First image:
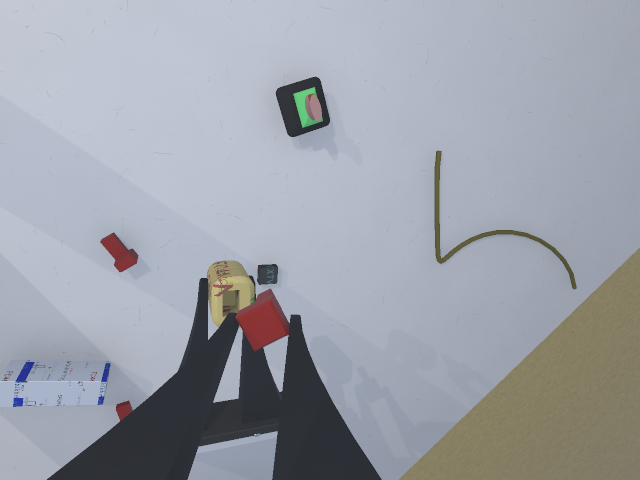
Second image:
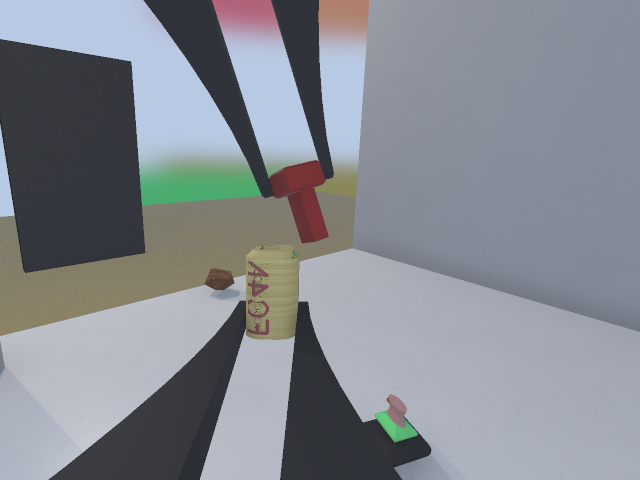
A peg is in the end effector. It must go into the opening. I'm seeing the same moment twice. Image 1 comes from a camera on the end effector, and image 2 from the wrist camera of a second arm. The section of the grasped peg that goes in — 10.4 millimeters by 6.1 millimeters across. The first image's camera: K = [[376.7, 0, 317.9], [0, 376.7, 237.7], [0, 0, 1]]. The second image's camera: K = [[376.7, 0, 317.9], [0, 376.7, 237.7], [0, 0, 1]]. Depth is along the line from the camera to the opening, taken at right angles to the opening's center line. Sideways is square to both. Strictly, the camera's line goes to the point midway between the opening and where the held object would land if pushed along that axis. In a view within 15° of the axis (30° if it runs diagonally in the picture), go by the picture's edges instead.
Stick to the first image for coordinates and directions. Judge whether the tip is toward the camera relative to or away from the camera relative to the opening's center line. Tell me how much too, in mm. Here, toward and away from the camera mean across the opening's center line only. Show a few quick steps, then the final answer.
The first image: tip at (270, 301), opening at (231, 303)
The second image: tip at (315, 240), opening at (270, 247)
Let g be the gap along the axis, d the offset away from the first image's camera, and s the offset to the right in the first image
s ≈ 14.8 mm
In the first image it looks 5.3 mm out along the axis: 0.37 g + 0.92 d - 0.11 s = 5.3
In the second image it looks 2.8 mm out along the axis: 0.99 g - 0.13 d + 0.04 s = 2.8
Solving: g = 3.1 mm, d = 6.3 mm
Answer: 6.3 mm away
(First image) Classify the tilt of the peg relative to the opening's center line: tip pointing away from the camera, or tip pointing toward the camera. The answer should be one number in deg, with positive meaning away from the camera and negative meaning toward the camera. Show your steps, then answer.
Tip at (270, 301)
20 mm back along its center line: (264, 319)
If it were straight, that would be at (281, 319)
The difference has a component of 7.3 px toward the camera
At about 2.39 px/mm, that's 7.3 / 2.39 = 3.1 mm
Its tail end leans asin(3.1 / 20) = 9° that way, so its tip points away from the camera
Answer: 9
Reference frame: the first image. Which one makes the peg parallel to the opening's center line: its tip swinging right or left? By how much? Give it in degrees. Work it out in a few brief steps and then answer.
Tip at (270, 301)
20 mm back along its center line: (264, 319)
If it were straight, that would be at (281, 319)
The difference has a component of 14.9 px left
At about 2.7 px/mm, that's 14.9 / 2.7 = 5.5 mm
Its tail end leans asin(5.5 / 20) = 16° that way, so its tip points right
Answer: 16° left
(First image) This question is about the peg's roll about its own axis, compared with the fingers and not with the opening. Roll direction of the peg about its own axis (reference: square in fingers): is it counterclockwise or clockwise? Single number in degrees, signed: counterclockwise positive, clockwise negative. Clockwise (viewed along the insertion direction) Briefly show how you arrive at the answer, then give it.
Across its tip, its midline runs from (263, 304) to (276, 298)
Square in the fingers, that would run from (263, 301) to (277, 301)
So it's rolled about 29° counterclockwise
Answer: 29
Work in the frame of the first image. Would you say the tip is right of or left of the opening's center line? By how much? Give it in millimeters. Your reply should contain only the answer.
14.8 mm right
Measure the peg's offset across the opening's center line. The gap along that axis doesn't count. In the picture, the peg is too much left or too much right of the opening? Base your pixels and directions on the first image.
Too much right
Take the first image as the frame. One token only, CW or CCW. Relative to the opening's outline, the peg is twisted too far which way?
CCW
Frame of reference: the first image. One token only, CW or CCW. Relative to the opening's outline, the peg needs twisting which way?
CW
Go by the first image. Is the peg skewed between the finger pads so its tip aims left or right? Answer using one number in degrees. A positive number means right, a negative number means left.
0
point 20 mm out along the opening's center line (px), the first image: (237, 322)
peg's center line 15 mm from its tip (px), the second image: (303, 200)
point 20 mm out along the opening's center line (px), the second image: (271, 192)
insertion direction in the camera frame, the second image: [-0.02, 0.99, 0.11]
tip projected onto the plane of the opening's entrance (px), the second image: (314, 248)
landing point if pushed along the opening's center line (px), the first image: (268, 299)
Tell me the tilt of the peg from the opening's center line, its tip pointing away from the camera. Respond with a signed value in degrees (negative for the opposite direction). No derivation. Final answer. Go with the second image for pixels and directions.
-2
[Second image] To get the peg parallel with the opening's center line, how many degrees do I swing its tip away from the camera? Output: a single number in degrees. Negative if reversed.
2
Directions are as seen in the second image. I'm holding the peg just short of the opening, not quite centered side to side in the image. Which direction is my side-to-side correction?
Leftward.
